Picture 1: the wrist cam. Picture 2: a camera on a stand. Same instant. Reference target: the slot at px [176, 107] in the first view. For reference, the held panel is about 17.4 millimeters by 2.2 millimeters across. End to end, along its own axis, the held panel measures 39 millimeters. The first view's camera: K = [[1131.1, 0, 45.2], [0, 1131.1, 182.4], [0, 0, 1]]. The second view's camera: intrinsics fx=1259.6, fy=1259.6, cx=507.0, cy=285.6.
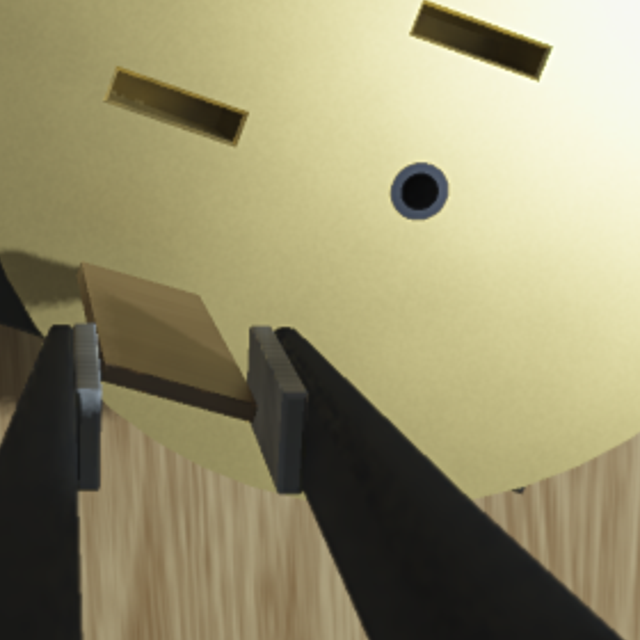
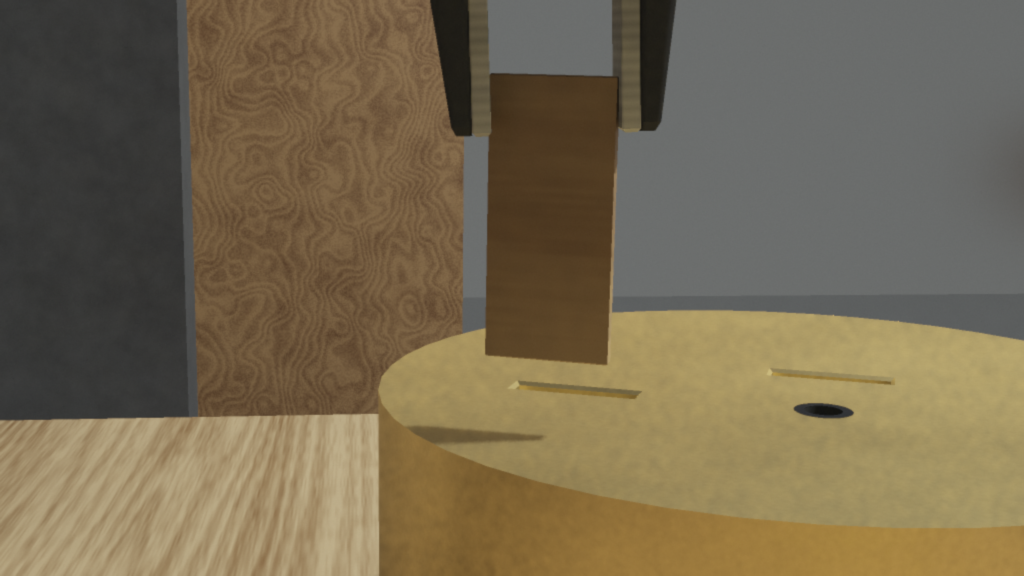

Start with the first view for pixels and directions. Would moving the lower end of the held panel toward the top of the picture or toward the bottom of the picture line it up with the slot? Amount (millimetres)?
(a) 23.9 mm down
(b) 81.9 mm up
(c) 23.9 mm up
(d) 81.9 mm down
c

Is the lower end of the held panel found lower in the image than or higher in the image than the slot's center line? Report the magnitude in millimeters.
Lower, 23.9 mm

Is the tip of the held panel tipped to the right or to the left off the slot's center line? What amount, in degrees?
0 deg

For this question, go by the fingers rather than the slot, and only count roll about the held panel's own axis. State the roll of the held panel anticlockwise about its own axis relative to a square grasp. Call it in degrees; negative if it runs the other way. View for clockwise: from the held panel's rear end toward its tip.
-16

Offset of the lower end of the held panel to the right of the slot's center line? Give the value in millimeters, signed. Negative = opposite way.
-6.4

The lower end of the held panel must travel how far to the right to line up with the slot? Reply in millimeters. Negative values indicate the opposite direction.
6.4

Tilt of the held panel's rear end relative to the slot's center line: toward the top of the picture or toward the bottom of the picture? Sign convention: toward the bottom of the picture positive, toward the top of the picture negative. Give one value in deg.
2

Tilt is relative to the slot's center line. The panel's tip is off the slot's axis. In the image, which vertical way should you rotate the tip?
Down
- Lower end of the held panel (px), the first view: (138, 284)
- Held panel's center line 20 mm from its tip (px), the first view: (156, 332)
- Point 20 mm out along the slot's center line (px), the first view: (198, 124)
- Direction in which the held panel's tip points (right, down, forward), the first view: [-0.03, -0.21, 0.98]
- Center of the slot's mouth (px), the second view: (574, 389)
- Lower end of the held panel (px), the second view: (547, 359)
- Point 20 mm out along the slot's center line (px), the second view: (577, 265)
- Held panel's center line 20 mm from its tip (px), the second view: (550, 217)
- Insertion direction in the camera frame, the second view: [-0.01, 0.99, 0.16]
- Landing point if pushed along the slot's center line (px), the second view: (545, 431)
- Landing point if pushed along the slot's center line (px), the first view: (130, 266)

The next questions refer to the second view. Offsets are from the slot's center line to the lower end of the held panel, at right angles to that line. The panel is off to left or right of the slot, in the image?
Left
